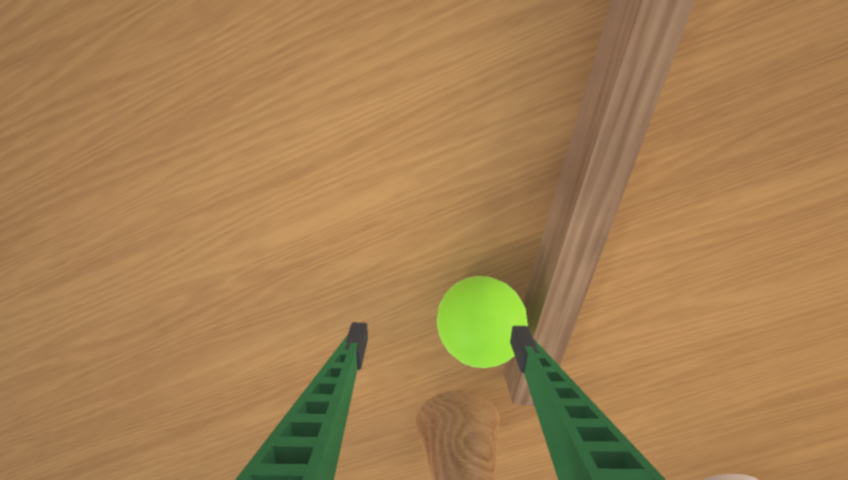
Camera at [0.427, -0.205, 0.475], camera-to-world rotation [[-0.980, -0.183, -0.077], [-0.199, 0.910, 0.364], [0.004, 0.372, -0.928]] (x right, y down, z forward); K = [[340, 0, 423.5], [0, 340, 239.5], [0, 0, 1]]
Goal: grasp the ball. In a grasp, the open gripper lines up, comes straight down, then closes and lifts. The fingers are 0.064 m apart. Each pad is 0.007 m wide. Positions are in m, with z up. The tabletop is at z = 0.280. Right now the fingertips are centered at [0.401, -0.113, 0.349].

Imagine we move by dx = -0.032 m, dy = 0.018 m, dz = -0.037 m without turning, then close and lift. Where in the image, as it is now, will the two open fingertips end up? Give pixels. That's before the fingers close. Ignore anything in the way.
[428, 325] and [539, 328]

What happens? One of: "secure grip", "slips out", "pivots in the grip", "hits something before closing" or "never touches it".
secure grip
